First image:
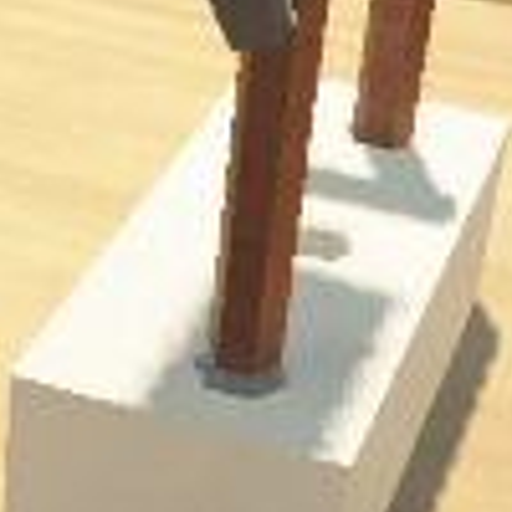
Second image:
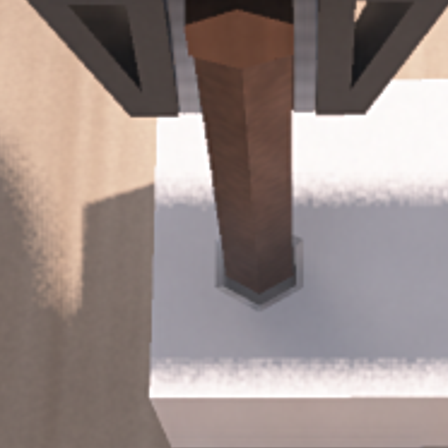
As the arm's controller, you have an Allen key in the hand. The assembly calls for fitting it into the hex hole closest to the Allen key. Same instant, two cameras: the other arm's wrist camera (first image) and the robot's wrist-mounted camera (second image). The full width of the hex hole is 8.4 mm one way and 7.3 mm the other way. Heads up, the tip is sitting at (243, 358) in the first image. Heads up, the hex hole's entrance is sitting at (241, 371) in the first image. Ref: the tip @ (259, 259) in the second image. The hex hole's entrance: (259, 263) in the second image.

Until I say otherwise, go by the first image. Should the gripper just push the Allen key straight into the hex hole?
Yes. It's lined up and straight, so guide it straight in.
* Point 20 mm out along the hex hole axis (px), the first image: (263, 194)
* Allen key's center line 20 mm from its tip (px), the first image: (264, 180)
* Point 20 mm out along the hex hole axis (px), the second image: (253, 189)
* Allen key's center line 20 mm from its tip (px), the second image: (254, 182)
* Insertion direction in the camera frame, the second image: [0.03, 0.33, 0.94]
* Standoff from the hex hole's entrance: 1.5 mm
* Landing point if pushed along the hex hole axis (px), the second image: (260, 263)
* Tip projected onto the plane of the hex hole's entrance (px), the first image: (241, 371)
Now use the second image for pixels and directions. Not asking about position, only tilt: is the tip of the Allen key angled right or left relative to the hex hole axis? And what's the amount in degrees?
0 deg
